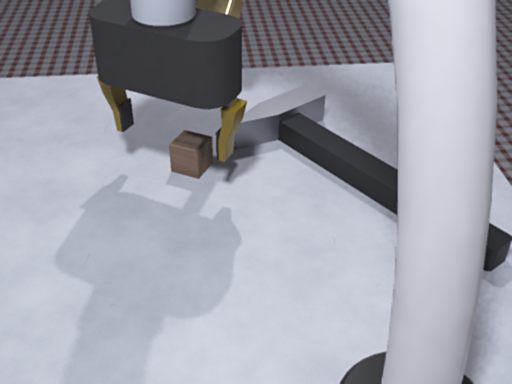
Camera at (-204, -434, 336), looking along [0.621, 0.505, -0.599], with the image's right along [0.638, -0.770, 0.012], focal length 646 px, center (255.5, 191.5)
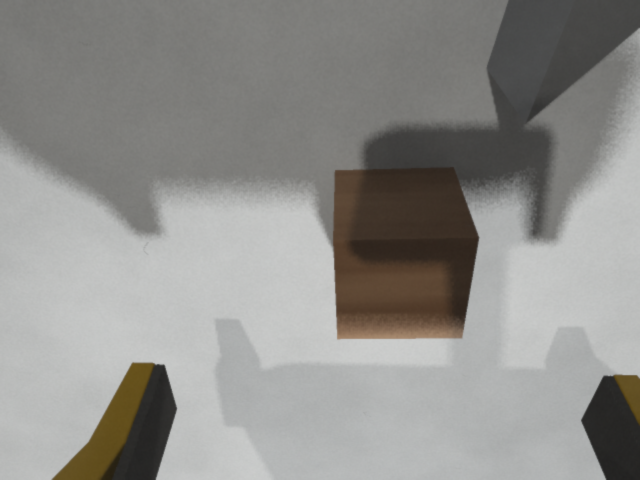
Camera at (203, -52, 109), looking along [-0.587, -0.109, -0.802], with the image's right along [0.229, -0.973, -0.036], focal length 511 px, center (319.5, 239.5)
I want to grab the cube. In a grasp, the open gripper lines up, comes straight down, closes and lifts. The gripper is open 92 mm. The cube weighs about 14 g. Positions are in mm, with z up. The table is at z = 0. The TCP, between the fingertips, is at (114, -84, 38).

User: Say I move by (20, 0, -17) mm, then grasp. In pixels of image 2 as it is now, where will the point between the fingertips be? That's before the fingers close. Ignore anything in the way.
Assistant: (401, 274)

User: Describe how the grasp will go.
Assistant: It's held firmly, and lifts cleanly.

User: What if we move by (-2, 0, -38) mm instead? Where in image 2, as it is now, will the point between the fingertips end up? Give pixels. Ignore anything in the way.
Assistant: (368, 285)

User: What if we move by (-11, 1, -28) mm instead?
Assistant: (356, 329)
